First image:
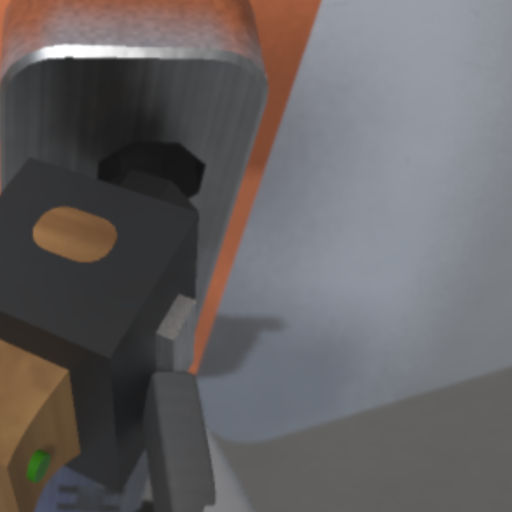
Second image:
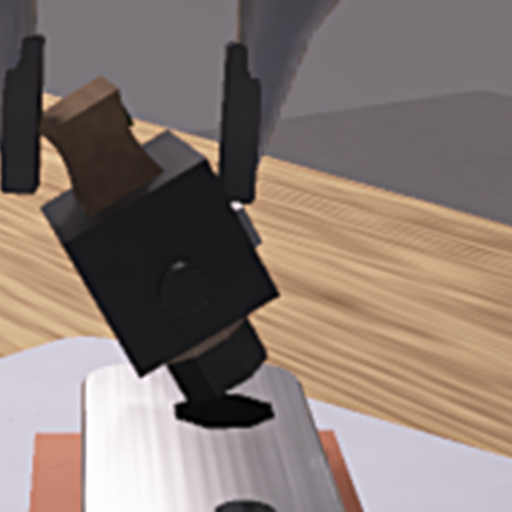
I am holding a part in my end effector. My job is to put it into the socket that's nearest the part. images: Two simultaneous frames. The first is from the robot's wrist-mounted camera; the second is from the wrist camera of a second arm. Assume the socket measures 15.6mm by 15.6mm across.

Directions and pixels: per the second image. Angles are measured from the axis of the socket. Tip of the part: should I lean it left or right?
Left.
